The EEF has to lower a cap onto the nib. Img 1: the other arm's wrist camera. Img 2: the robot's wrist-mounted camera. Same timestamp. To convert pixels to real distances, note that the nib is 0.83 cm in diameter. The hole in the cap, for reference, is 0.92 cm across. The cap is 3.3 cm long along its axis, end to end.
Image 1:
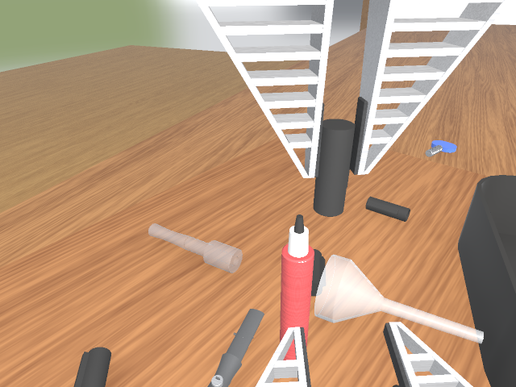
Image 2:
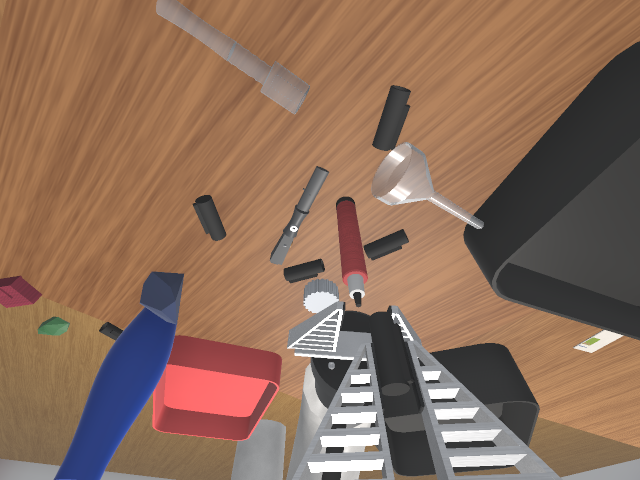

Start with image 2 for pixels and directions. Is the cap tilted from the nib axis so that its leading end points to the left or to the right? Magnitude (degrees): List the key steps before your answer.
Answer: Leading end at (380, 318)
30 mm back along its center line: (393, 383)
If it were straight, that would be at (392, 383)
The difference has a component of 0.9 px to the right
At about 2.61 px/mm, that's 0.9 / 2.61 = 0.3 mm
Its rear end leans asin(0.3 / 30) = 1° that way, so its leading end points to the left
Answer: left, 1 deg

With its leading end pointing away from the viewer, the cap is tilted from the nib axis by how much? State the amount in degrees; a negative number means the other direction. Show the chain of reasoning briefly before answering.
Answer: If it were straight, the cap would be seen about 55° from end-on
It's seen about 55° from end-on
Its rear end leans 55 - 55 = 0°
Answer: 0

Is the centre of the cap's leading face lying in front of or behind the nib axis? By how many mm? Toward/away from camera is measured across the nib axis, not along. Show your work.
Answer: Image 2: leading end at (380, 318), nib at (358, 305)
Image 1: leading end at (328, 208), nib at (299, 216)
Let g be the gap along the axis, d the offset away from image 2's camera, and s the offset to the right in image 2
s ≈ 9.0 mm
In image 2 it looks 6.8 mm out along the axis: 0.79 g + 0.61 d - 0.02 s = 6.8
In image 1 it looks 3.3 mm out along the axis: 0.83 g - 0.51 d + 0.21 s = 3.3
Solving: g = 4.9 mm, d = 5.1 mm
Answer: behind, 5.1 mm
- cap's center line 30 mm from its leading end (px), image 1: (336, 131)
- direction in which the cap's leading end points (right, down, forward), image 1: [0.00, 0.86, 0.51]
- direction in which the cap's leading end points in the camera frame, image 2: [-0.01, -0.63, 0.78]
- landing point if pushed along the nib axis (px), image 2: (378, 309)
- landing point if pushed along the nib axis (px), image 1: (327, 219)

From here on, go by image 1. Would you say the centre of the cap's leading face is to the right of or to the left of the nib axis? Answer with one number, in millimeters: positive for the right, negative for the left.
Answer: +10.4

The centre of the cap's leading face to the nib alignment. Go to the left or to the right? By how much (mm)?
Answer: left, 10.4 mm
